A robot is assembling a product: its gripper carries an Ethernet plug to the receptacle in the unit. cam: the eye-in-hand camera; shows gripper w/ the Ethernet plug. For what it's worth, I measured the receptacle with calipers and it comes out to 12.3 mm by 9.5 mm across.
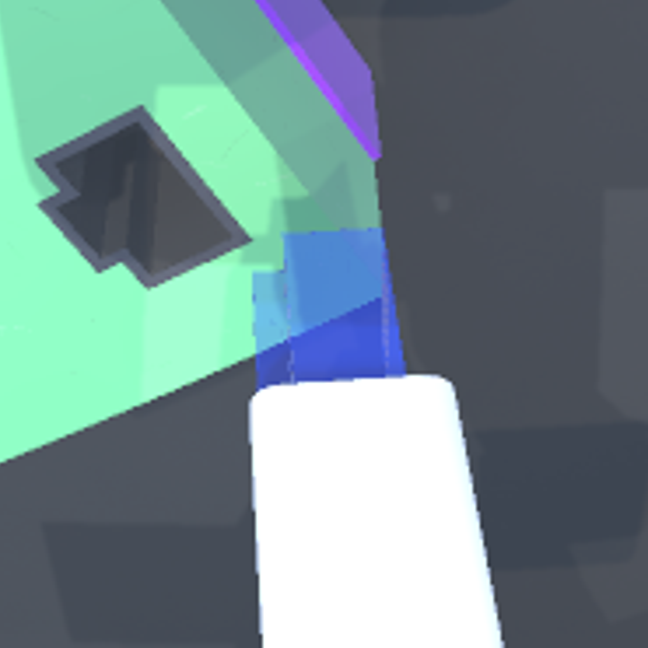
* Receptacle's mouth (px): (144, 201)
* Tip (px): (333, 291)
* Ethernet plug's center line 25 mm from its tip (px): (368, 584)
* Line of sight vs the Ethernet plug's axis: 43°
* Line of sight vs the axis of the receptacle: 39°
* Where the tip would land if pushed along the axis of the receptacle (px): (328, 215)
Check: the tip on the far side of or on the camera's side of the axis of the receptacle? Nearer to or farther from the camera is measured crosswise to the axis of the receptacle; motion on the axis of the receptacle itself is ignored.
Far side
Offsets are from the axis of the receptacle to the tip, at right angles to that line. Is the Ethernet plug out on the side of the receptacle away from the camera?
Yes
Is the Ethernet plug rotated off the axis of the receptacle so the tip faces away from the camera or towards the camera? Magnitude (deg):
Towards, 1°
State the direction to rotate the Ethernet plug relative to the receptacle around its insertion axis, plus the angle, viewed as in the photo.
counterclockwise, 30°
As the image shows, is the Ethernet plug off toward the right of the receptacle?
Yes
